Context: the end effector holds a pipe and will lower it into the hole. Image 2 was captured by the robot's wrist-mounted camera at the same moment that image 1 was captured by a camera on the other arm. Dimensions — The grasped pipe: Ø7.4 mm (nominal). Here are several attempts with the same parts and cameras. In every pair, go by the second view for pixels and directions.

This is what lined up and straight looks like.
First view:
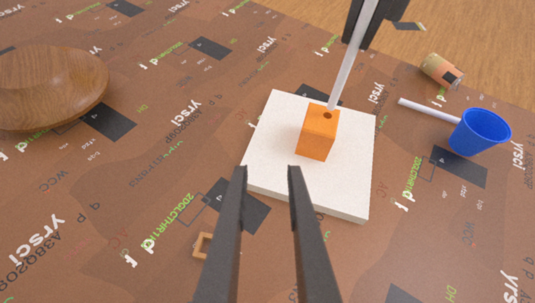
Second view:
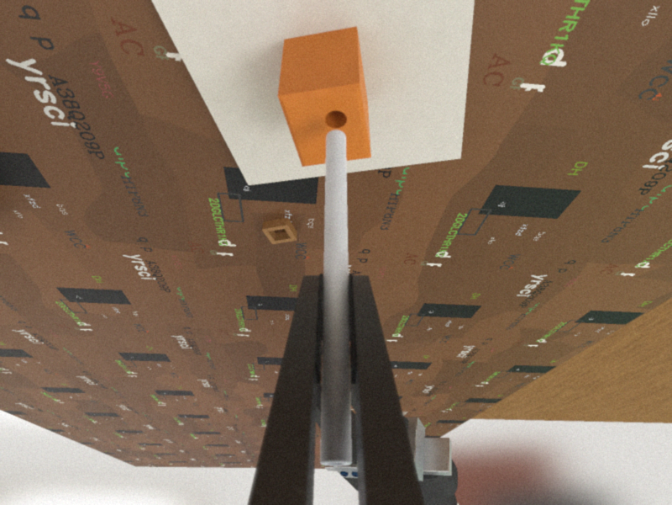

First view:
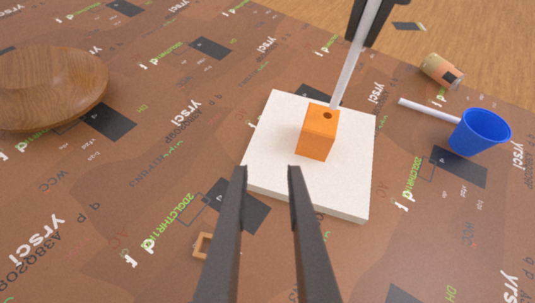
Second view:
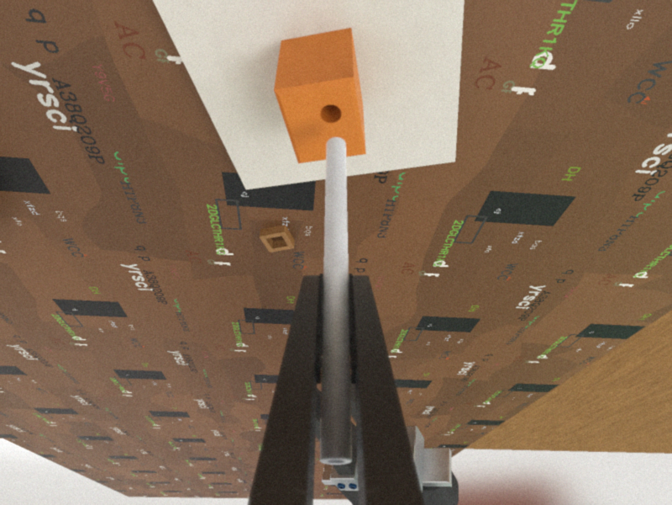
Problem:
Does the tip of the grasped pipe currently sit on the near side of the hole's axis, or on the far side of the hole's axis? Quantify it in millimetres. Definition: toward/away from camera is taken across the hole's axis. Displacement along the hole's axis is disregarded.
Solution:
3 mm to the far side

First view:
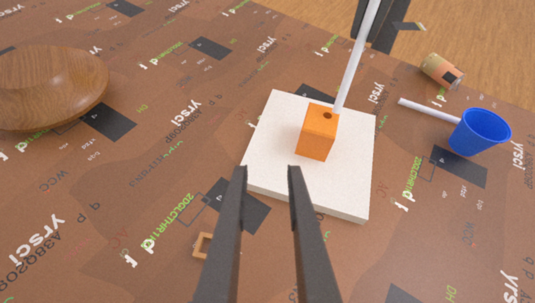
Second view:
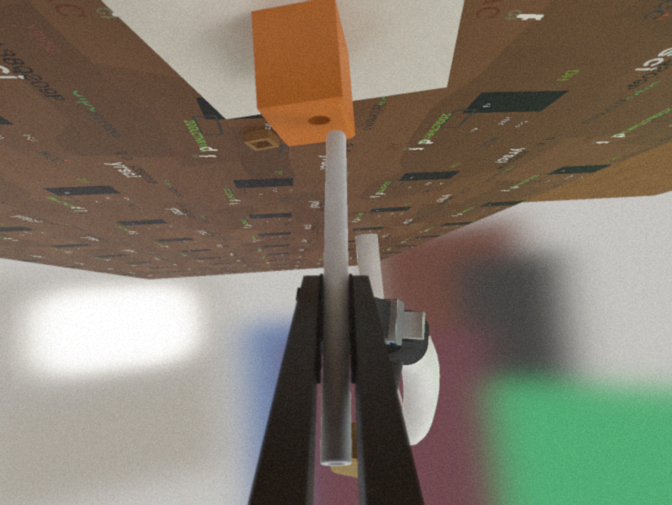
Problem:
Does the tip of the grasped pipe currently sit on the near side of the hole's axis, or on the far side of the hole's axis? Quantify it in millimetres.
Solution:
0 mm

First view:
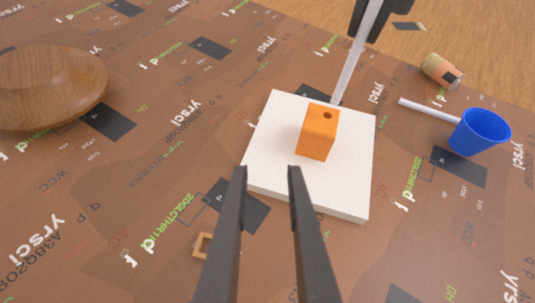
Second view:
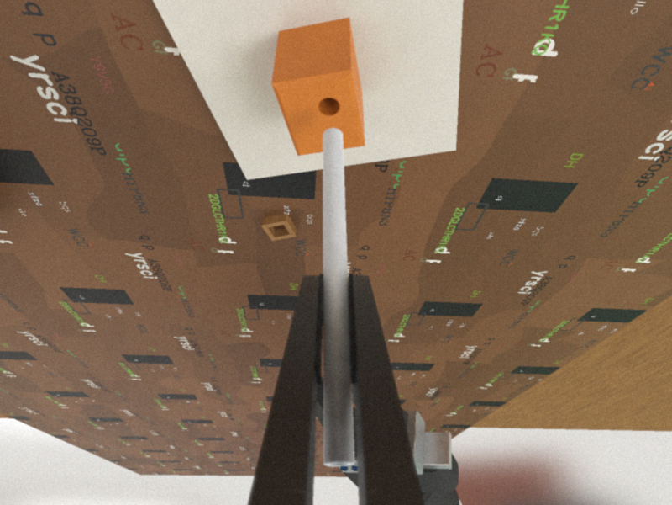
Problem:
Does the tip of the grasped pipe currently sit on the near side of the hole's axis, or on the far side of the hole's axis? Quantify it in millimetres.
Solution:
0 mm

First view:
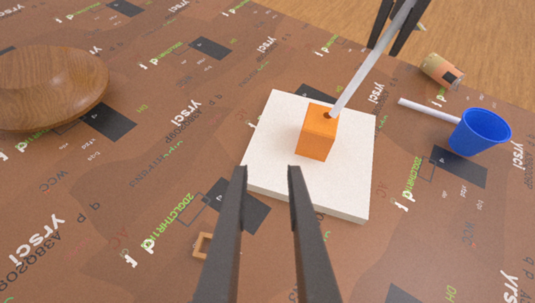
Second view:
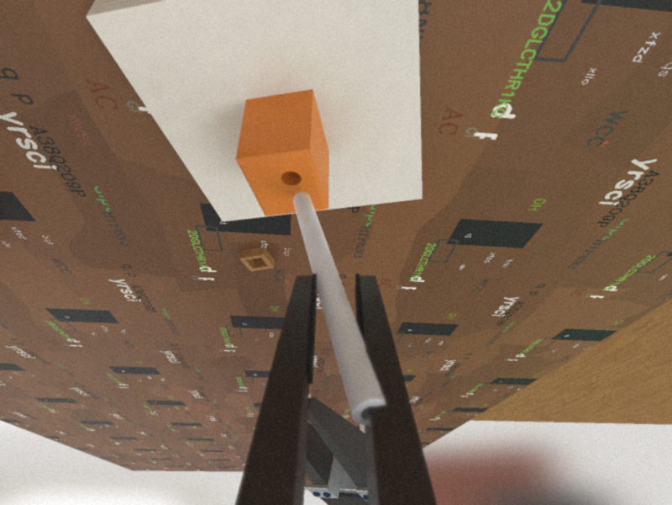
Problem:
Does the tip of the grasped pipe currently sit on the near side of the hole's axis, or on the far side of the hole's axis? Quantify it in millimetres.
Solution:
5 mm to the far side
